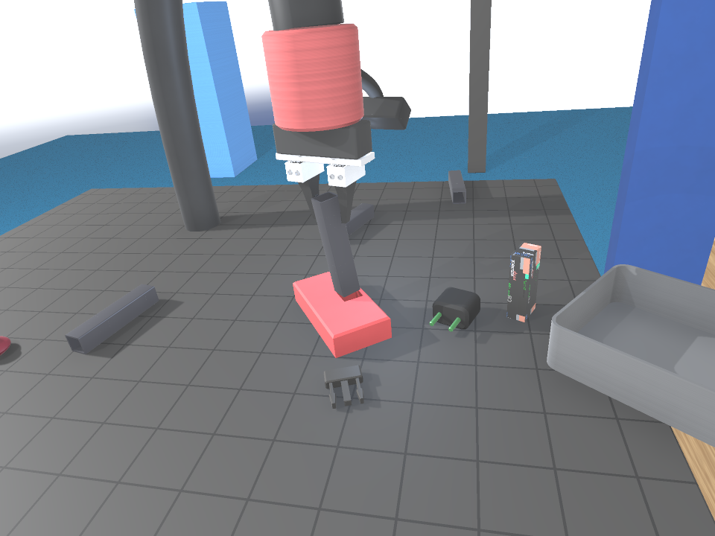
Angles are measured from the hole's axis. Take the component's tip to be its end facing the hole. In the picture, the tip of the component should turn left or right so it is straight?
left
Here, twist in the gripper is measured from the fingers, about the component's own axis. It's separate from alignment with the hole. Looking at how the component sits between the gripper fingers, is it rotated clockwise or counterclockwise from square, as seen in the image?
Clockwise
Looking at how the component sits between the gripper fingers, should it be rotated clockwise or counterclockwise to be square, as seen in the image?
Counterclockwise
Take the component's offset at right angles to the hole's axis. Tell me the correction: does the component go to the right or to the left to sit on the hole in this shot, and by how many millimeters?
To the right, 1.8 millimeters
